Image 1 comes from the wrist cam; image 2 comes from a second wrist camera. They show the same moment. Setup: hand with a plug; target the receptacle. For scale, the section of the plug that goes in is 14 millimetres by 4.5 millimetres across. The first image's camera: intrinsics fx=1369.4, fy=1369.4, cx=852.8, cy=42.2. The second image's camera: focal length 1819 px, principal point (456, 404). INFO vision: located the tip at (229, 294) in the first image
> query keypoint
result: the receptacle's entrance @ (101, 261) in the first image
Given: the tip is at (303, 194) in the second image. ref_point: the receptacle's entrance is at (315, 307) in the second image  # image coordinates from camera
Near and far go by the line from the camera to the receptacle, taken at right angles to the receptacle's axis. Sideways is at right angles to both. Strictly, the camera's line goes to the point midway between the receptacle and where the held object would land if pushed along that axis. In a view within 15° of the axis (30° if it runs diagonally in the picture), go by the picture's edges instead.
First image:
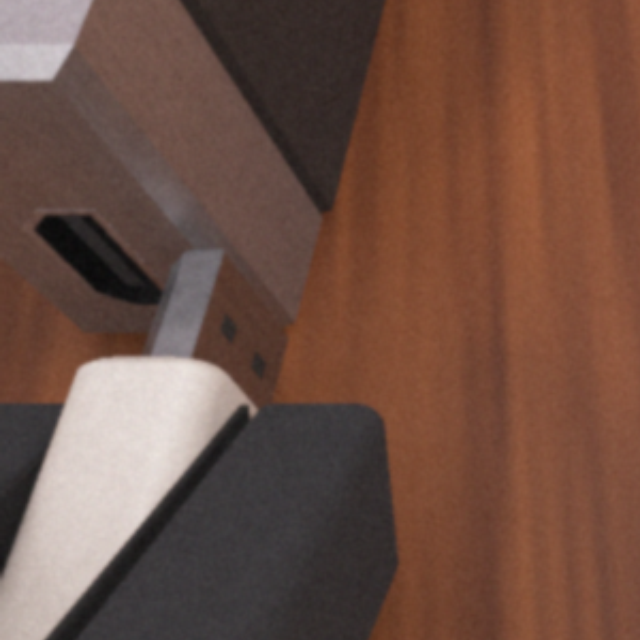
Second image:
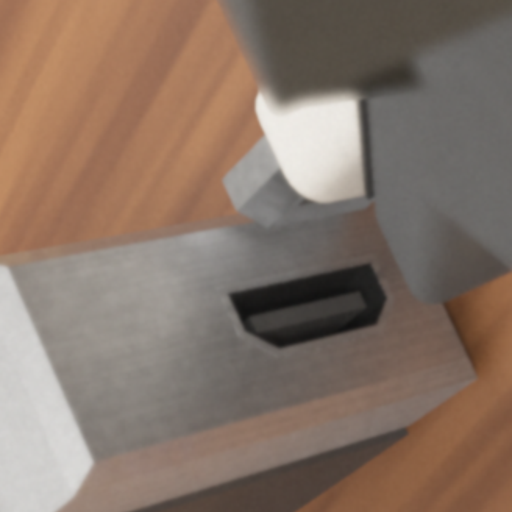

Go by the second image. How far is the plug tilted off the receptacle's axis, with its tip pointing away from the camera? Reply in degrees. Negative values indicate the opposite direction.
1.5
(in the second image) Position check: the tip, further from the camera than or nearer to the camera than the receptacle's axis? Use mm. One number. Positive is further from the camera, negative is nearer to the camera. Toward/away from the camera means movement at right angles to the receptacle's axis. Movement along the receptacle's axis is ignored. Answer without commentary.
5.8
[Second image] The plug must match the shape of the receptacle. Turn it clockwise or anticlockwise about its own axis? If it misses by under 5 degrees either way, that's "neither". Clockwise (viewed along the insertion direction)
neither
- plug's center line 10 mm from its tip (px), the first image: (189, 423)
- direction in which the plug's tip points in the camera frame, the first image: [0.00, -0.79, 0.61]
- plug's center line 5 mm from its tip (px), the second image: (337, 162)
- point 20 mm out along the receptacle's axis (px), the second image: (470, 179)
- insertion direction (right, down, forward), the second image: [-0.59, 0.40, 0.71]
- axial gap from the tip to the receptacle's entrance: 1.3 mm
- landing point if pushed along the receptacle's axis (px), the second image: (295, 202)
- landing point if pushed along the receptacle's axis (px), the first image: (233, 278)
